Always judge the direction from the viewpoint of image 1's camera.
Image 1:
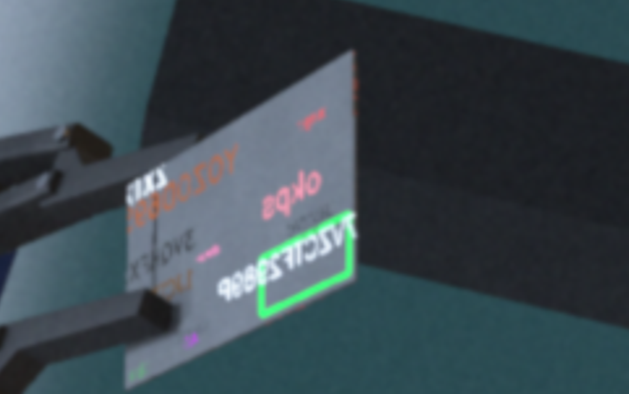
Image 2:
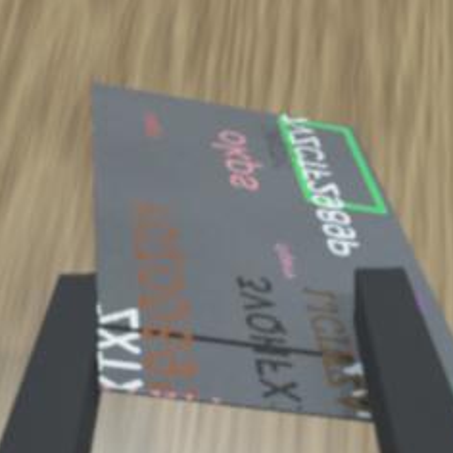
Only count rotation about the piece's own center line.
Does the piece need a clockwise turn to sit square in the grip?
yes
